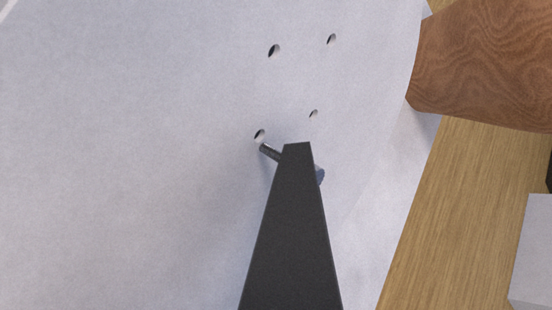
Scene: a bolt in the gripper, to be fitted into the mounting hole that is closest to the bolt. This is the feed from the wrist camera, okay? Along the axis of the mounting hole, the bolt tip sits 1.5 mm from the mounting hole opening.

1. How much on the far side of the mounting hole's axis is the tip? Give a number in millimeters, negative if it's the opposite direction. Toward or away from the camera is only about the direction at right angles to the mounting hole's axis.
2
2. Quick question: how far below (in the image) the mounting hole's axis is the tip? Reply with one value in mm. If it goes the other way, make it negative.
2
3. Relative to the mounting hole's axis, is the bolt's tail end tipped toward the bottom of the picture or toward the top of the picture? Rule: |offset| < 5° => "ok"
ok
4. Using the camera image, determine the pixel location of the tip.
[262, 146]
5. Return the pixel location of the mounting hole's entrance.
[259, 135]
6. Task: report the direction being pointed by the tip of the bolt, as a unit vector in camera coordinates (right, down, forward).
[-0.72, -0.47, 0.51]
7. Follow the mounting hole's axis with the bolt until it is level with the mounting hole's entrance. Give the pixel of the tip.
[258, 143]
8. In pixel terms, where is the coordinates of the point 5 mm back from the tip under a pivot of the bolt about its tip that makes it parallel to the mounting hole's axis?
[275, 154]
